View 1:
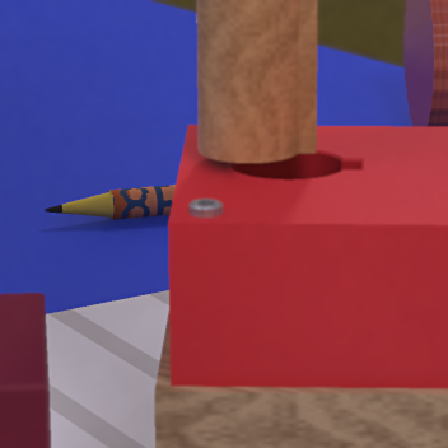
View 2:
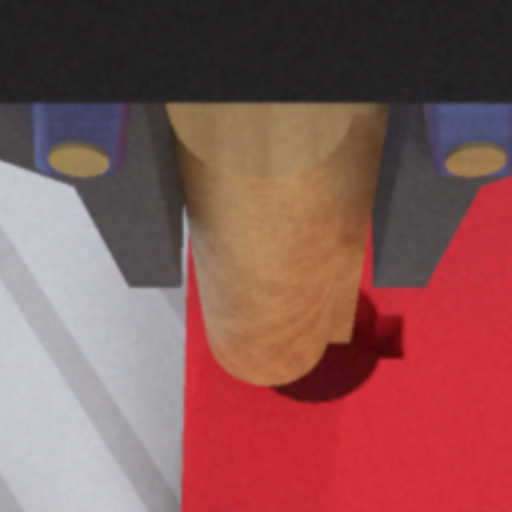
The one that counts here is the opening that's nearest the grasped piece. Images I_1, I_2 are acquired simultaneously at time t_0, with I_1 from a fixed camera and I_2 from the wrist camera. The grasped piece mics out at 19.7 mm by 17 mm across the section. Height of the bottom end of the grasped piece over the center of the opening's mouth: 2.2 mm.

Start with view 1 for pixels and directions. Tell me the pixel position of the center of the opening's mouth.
(287, 163)
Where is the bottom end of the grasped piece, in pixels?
(249, 149)
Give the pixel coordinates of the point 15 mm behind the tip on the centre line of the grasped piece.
(248, 60)
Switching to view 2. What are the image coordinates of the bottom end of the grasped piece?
(267, 327)
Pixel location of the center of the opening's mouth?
(314, 335)
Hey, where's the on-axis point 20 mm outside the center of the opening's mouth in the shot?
(319, 279)
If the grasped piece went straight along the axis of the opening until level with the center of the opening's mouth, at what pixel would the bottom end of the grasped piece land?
(268, 332)
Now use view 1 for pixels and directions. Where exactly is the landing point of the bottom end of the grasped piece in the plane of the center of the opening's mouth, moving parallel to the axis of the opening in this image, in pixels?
(249, 162)
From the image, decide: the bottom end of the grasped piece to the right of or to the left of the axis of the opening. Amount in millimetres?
6.4 mm left
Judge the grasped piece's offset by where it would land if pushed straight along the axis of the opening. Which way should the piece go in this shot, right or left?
It should go right.
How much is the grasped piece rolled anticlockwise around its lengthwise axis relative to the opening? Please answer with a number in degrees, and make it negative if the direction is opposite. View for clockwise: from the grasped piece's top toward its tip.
0
